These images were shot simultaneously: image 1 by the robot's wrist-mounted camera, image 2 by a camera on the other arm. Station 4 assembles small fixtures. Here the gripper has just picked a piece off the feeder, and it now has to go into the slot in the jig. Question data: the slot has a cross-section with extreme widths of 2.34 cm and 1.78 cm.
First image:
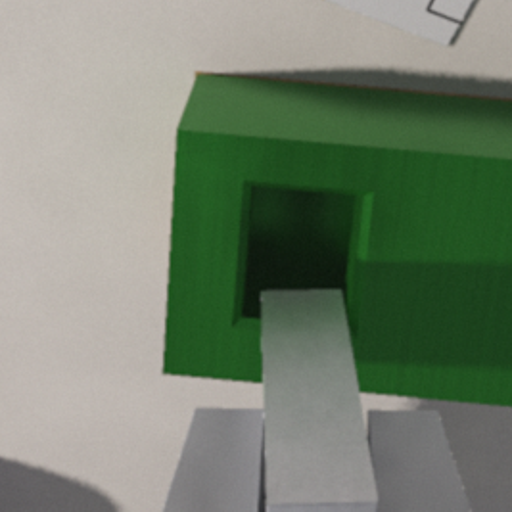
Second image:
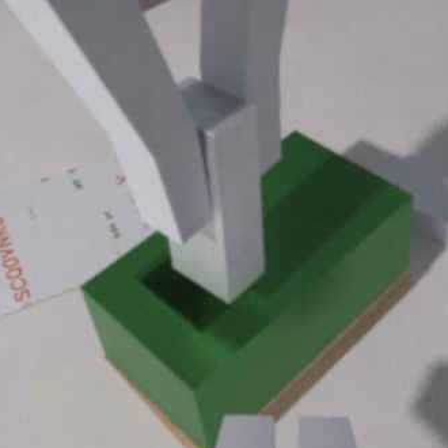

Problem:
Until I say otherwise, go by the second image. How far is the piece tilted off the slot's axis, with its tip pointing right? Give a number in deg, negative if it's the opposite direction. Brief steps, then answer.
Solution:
Tip at [218, 270]
30 mm back along its center line: [208, 172]
If it were straight, that would be at [201, 176]
The difference has a component of 7.7 px right
At about 4.82 px/mm, that's 7.7 / 4.82 = 1.6 mm
Its back end leans asin(1.6 / 30) = 3° that way, so its tip points left
So: -3
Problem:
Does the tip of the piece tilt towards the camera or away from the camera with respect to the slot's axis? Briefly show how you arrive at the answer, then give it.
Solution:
Tip at [218, 270]
30 mm back along its center line: [208, 172]
If it were straight, that would be at [201, 176]
The difference has a component of 3.0 px away from the camera
At about 3.23 px/mm, that's 3.0 / 3.23 = 0.9 mm
Its back end leans asin(0.9 / 30) = 2° that way, so its tip points towards the camera
So: Towards
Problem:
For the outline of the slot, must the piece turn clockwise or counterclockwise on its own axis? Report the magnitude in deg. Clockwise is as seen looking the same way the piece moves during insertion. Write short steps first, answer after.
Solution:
Across its tip, its midline runs from [200, 285] to [235, 255]
Matched to the slot, that would run from [199, 284] to [237, 256]
So it's rolled about 5° counterclockwise
So: 5° clockwise
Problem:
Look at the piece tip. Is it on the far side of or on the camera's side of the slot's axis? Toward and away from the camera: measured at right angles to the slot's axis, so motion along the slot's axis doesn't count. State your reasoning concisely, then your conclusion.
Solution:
The second image: tip at [218, 270], slot at [196, 278]
The first image: tip at [301, 341], slot at [301, 261]
Let g be the gap along the axis, d the offset away from the second image's camera, and s the offset to the right in the second image
s ≈ 5.5 mm
In the second image it looks 0.8 mm out along the axis: 0.65 g + 0.76 d - 0.02 s = 0.8
In the first image it looks 12.0 mm out along the axis: 0.45 g - 0.71 d + 0.54 s = 12.0
Solving: g = 9.3 mm, d = -6.8 mm
So: Camera's side
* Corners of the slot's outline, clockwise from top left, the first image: [251, 189], [364, 199], [349, 331], [240, 321]
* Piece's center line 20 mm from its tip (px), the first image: [308, 420]
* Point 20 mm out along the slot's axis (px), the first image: [299, 326]
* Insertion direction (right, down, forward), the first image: [0.04, -0.27, 0.96]
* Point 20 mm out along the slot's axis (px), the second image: [184, 223]
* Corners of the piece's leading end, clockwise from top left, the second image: [173, 268], [208, 238], [264, 272], [229, 304]
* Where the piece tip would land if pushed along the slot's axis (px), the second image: [223, 295]
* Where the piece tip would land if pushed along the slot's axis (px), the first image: [302, 310]
